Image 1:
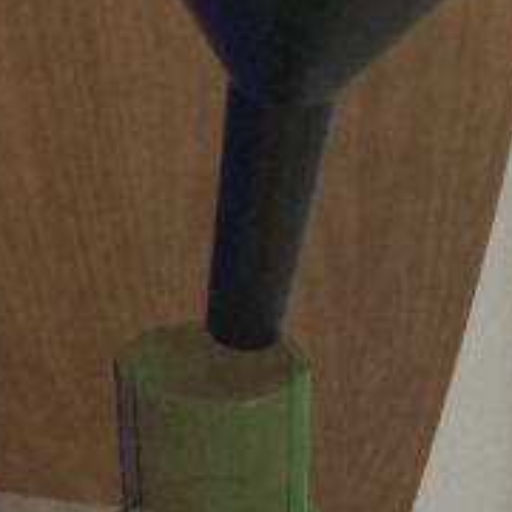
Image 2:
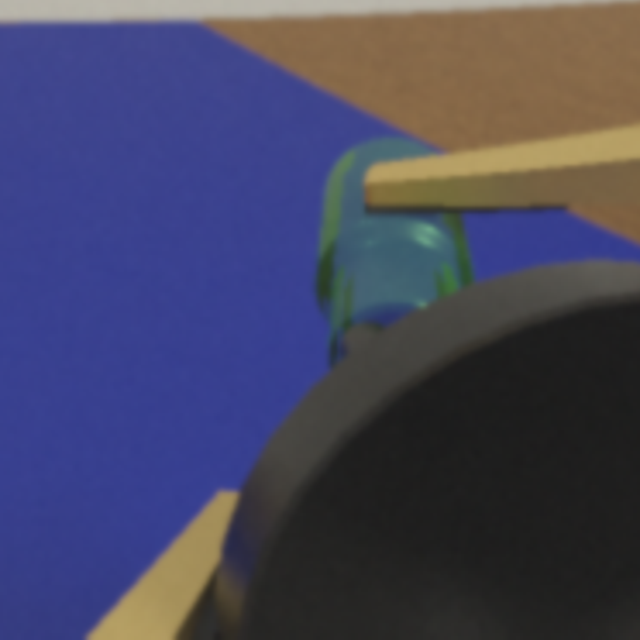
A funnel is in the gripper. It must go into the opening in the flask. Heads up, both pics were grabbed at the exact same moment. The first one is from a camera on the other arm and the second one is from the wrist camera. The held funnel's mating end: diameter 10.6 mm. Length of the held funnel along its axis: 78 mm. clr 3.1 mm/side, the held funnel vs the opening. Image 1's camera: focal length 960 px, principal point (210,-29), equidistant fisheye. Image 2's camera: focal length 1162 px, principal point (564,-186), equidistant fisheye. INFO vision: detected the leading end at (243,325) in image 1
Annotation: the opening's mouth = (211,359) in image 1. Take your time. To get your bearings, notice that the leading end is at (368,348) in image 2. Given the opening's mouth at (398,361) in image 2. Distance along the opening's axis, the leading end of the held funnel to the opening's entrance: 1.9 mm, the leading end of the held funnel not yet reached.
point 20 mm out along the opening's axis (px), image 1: (207,179)
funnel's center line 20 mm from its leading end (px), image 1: (269,171)
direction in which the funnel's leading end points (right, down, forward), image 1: [-0.11, 0.94, 0.34]
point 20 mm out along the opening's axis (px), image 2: (402,433)
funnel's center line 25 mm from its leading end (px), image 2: (420,412)
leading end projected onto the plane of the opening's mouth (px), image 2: (368,342)
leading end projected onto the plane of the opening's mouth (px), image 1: (243,341)
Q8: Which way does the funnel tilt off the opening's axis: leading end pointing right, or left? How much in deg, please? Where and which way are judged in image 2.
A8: 15.0° left
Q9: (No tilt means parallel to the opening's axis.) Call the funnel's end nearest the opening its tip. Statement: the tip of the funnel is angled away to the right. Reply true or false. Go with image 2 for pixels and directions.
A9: false
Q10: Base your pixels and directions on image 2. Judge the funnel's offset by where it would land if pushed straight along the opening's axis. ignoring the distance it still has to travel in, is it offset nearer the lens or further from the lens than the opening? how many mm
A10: nearer the lens, 3.2 mm
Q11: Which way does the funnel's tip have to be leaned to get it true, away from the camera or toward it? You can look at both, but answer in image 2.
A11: Toward
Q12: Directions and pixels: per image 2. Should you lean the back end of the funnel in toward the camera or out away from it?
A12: away
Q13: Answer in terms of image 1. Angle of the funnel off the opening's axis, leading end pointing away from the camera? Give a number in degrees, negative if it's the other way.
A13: 15.5
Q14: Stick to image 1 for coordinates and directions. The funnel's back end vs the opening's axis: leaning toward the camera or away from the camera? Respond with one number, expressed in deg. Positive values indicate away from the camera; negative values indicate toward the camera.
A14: -15.5
